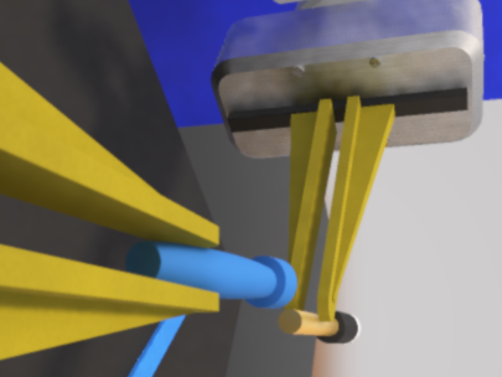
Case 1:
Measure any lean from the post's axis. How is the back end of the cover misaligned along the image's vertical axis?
Tilted down
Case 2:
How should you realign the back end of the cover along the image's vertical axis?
Tilt it up
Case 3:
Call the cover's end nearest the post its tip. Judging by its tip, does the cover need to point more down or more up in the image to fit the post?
down
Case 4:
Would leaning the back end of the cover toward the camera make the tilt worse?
No
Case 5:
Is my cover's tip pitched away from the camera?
No.
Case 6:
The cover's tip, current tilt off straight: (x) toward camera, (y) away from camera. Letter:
x
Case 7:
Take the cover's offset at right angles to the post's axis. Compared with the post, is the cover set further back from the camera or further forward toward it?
Further back
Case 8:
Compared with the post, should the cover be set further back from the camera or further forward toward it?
Further forward
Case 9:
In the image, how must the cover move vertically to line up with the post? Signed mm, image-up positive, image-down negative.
-10 mm
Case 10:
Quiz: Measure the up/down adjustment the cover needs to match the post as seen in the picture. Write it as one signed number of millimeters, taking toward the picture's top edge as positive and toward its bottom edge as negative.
-10 mm
